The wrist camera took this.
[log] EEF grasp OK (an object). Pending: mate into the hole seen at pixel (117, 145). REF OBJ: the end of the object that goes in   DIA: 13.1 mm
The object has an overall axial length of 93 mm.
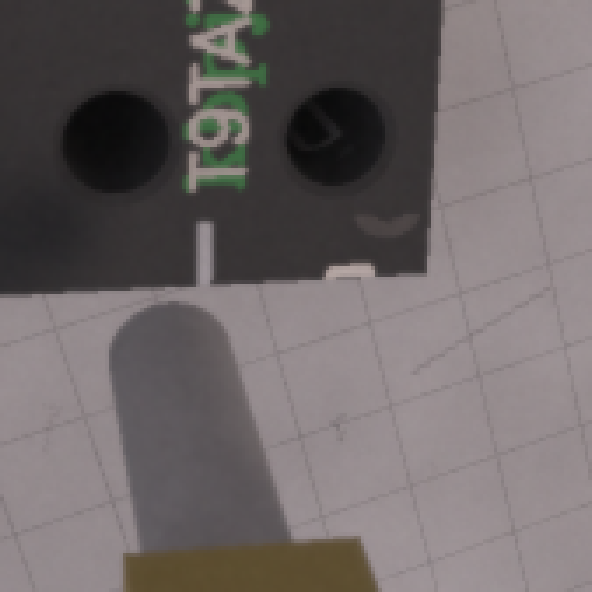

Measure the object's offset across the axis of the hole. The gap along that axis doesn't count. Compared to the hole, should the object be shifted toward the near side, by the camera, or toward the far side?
Toward the near side, 10 mm.
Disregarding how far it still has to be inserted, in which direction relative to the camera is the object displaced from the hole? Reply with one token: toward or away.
away
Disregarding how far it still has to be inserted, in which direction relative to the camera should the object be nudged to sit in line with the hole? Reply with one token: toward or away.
toward
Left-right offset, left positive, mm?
4 mm
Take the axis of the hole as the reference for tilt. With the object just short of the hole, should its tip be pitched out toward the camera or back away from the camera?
Back away from the camera
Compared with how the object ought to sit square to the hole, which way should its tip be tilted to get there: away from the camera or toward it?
Away from the camera
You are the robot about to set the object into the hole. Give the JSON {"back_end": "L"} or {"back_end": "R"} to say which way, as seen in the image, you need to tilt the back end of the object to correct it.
{"back_end": "R"}
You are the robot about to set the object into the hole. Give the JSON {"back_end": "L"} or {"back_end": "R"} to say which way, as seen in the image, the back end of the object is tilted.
{"back_end": "L"}
